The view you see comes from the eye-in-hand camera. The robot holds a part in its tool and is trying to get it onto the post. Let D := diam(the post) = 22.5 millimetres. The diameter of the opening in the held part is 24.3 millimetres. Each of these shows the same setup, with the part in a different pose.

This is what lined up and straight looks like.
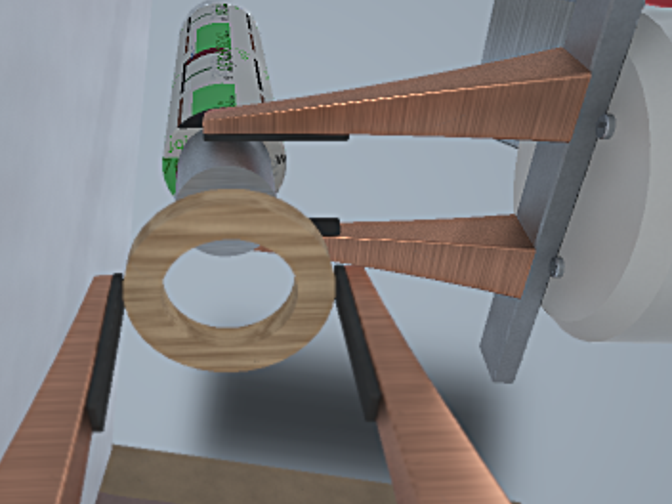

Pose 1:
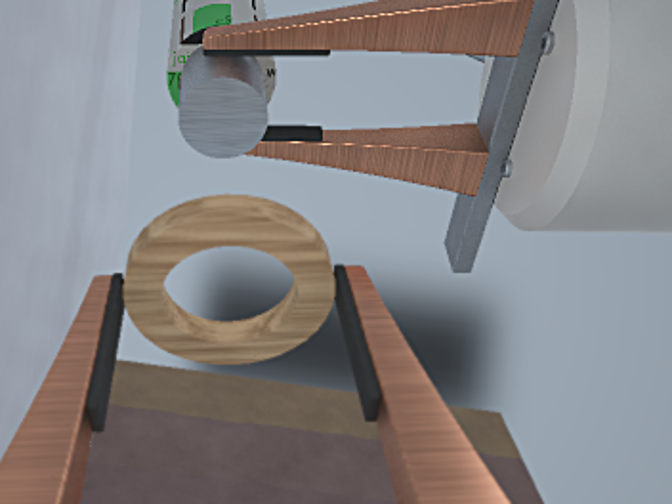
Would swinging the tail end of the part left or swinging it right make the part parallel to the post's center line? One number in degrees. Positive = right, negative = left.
0

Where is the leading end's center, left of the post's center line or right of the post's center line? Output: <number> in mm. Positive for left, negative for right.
0.1

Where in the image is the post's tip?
(223, 120)

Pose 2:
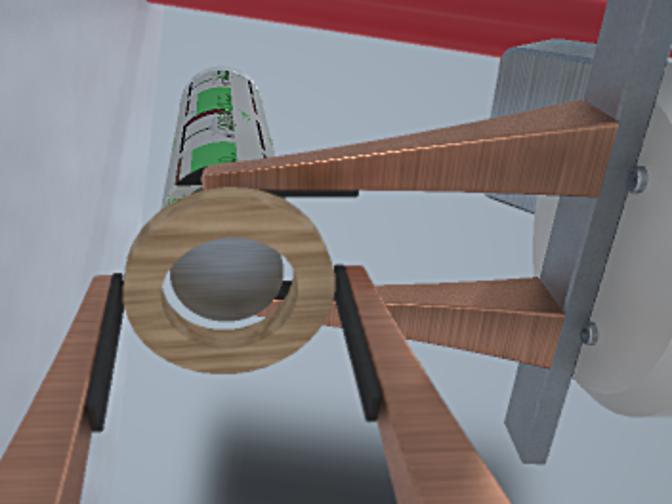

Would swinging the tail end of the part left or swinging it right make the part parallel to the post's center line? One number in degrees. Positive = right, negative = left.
-3

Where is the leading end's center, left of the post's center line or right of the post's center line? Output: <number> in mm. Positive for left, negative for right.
-0.2

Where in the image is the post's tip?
(226, 274)

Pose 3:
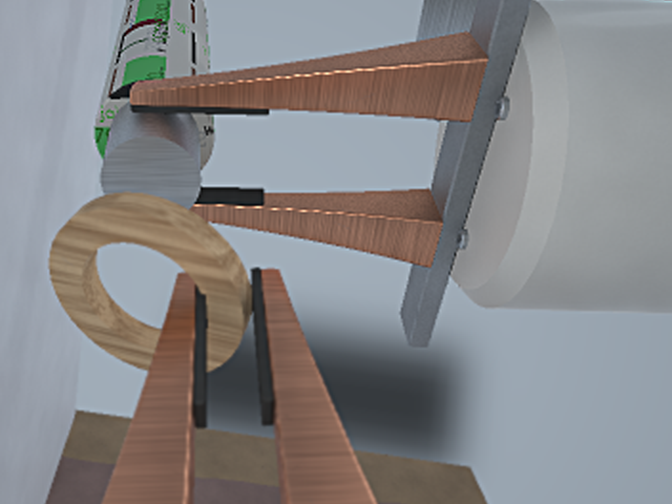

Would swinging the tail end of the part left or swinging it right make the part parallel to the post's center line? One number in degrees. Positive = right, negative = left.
22

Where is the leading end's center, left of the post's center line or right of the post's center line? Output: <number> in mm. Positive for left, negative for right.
-2.5

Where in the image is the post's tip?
(150, 182)

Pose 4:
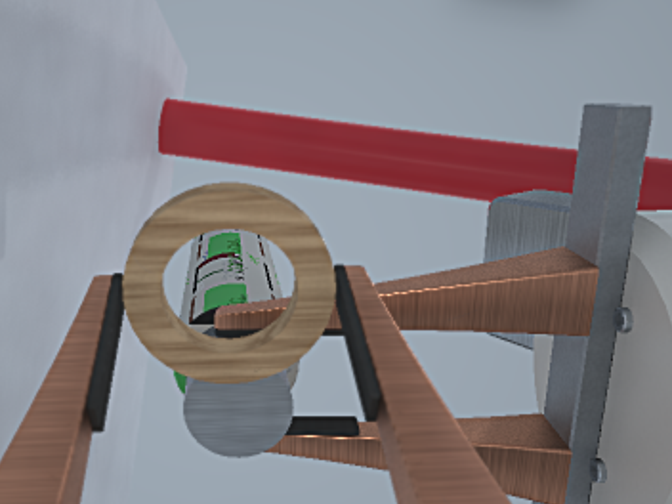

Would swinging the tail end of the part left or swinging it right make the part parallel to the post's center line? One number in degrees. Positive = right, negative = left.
0

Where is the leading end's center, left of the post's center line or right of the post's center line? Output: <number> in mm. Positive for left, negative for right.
0.7

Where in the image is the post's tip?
(238, 410)

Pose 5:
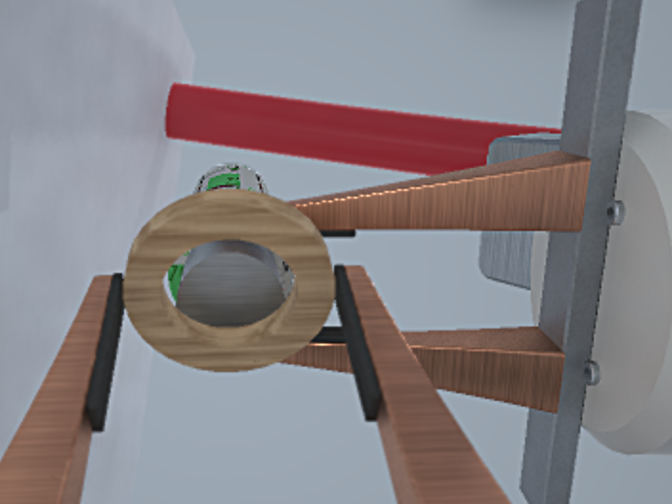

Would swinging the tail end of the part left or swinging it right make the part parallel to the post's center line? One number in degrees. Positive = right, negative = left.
-2

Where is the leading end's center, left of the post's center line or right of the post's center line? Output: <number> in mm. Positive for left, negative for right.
0.4

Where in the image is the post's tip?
(230, 305)

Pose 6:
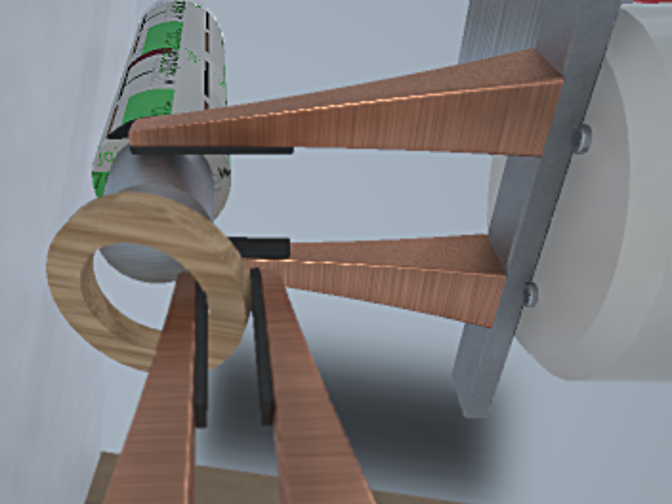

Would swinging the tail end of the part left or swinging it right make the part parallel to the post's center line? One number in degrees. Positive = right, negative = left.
16

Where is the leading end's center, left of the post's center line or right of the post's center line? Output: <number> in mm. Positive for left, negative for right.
-1.0

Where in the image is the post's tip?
(154, 236)

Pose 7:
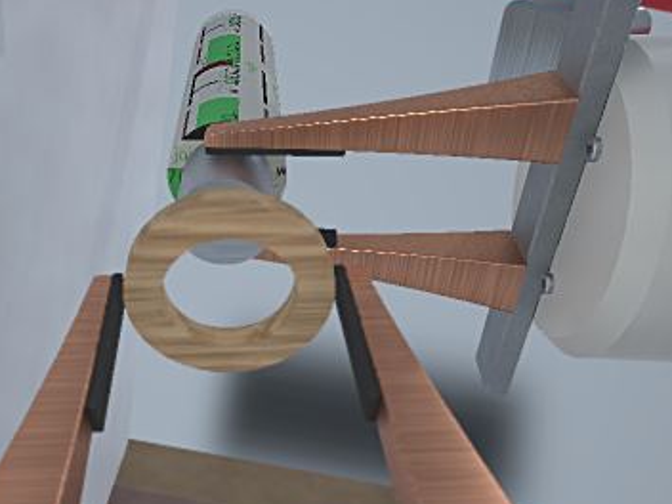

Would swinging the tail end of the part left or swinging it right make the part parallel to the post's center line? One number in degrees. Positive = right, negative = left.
-3

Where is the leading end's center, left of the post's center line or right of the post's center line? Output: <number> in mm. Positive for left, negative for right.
-1.4

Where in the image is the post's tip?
(224, 224)
